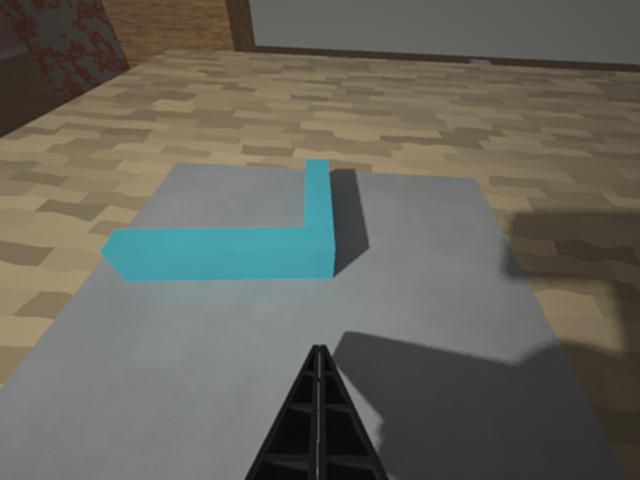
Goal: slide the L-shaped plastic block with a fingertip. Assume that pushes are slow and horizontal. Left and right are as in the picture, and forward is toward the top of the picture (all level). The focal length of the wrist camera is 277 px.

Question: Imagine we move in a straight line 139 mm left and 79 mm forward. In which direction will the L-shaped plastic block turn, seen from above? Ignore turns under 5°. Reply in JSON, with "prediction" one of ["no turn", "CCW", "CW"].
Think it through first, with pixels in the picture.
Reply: The push goes from (319, 356) to (118, 239).
In the picture, it goes mostly left.
The center of mass is at (264, 233).
The push's line passes below the center of mass.
Pushing left, below the center of mass, turns it clockwise.
Answer: {"prediction": "CW"}
